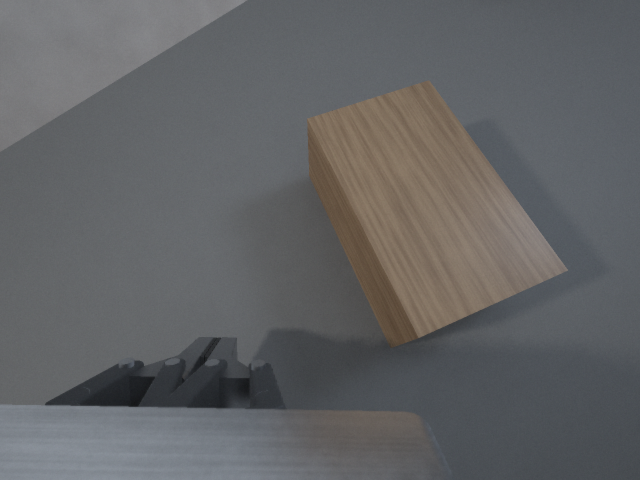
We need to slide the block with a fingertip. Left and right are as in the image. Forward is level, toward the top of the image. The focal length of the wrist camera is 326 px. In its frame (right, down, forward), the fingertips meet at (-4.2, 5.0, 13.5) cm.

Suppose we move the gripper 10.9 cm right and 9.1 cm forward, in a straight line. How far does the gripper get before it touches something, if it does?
About 5.4 cm

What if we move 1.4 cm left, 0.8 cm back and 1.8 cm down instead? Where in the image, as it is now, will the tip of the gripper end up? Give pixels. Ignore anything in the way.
(196, 381)

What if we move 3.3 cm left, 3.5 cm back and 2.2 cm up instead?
(80, 477)

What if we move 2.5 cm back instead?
(210, 431)
